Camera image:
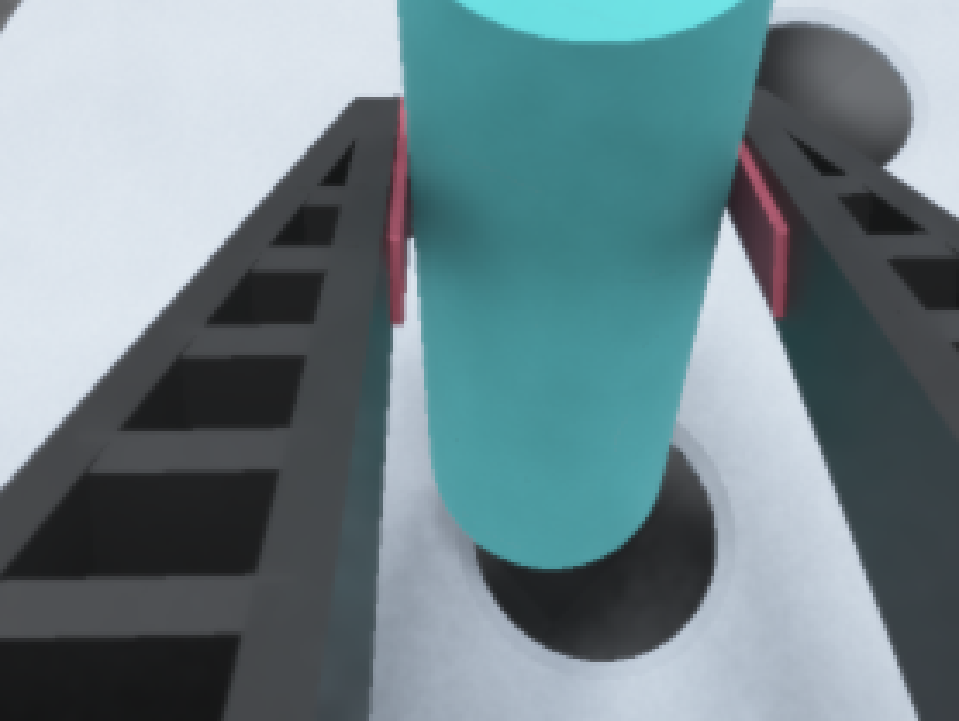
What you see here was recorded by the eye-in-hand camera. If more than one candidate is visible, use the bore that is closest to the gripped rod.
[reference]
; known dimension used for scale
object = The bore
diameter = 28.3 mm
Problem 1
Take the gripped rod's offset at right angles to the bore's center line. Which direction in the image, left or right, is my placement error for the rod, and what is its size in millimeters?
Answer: Left, 6 mm
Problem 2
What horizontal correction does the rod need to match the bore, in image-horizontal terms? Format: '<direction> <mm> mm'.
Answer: right 6 mm
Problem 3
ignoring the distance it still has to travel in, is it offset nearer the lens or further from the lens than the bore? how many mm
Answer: further from the lens, 2 mm
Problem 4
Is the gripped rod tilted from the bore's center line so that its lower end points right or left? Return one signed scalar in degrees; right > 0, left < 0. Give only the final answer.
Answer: 0
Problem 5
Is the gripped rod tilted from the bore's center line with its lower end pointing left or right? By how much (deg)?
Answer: 0°
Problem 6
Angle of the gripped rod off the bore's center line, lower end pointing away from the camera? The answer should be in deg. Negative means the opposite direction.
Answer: 0
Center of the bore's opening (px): (595, 524)
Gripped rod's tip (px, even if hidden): (546, 452)
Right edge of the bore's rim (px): (718, 545)
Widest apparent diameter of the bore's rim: 258 px
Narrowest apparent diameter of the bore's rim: 240 px
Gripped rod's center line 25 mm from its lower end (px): (553, 350)
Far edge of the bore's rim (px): (607, 406)
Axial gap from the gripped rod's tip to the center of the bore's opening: 12 mm
